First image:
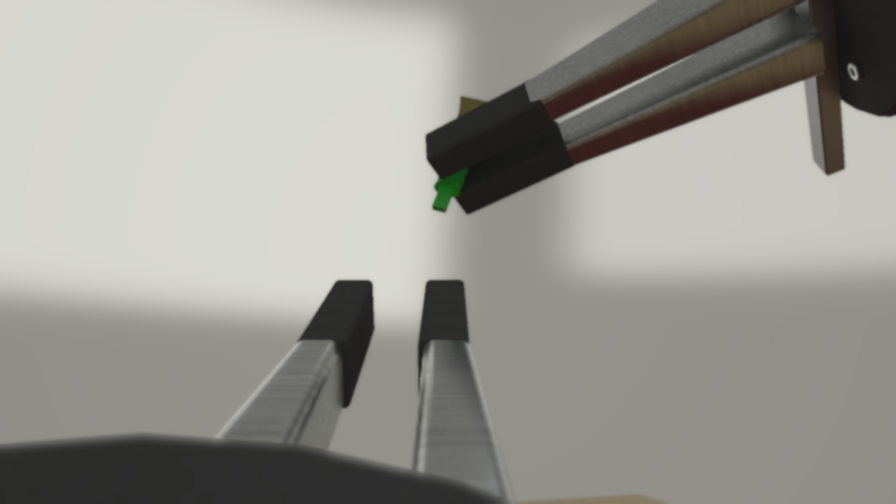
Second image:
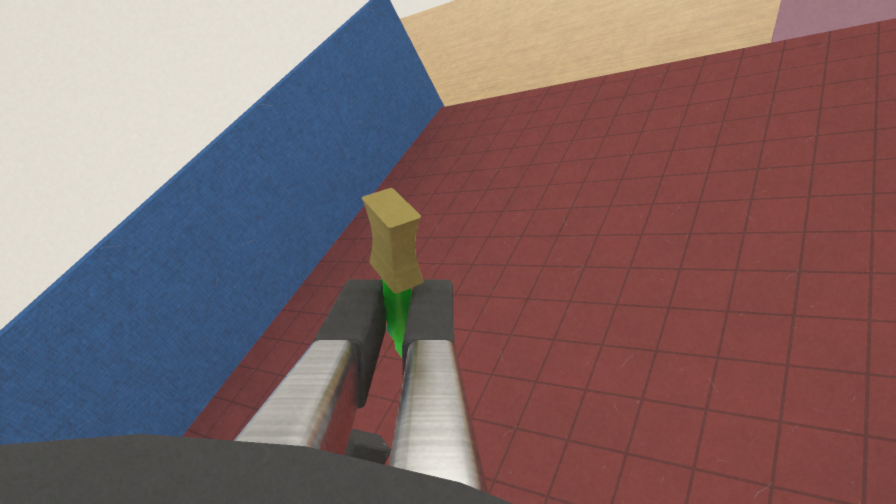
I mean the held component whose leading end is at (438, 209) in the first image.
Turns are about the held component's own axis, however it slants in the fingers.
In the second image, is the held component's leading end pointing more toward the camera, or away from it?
Away
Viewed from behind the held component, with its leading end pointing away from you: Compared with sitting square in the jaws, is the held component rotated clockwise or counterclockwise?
Counterclockwise
